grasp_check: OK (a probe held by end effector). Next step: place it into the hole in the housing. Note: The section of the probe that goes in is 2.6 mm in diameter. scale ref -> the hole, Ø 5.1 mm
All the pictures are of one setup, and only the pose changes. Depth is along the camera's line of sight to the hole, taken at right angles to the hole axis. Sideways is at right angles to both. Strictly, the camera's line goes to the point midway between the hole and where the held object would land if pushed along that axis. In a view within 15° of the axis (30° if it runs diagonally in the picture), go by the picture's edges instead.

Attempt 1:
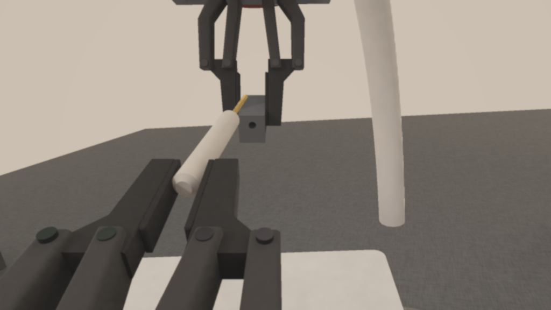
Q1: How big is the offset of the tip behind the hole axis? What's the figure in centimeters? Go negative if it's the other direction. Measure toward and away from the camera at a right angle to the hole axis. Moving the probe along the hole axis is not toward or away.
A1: -2.3

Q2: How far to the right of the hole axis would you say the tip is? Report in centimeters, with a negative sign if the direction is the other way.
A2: -0.7
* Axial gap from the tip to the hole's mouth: 0.8 cm

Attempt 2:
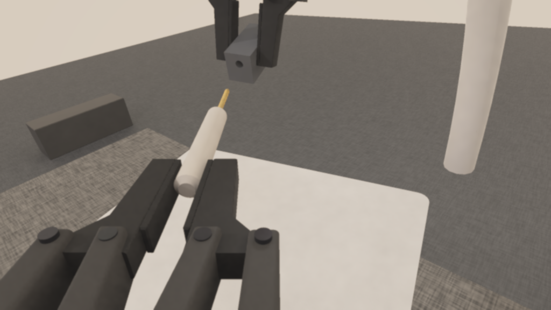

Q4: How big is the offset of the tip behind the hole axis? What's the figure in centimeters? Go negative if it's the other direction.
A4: 0.5

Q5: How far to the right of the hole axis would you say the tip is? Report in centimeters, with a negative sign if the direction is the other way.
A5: 0.4
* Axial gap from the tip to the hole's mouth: 1.8 cm

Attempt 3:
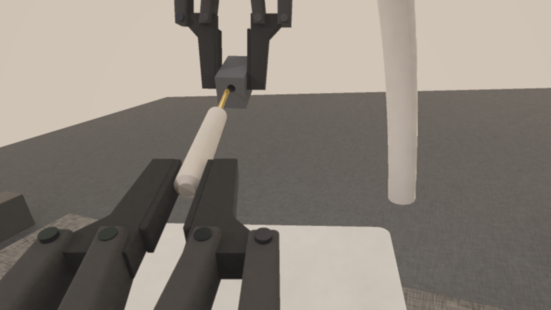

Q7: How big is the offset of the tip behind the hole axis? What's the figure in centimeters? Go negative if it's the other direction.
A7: 0.1

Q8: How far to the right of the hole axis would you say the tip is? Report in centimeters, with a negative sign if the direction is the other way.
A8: -0.2
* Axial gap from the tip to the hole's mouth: 0.0 cm
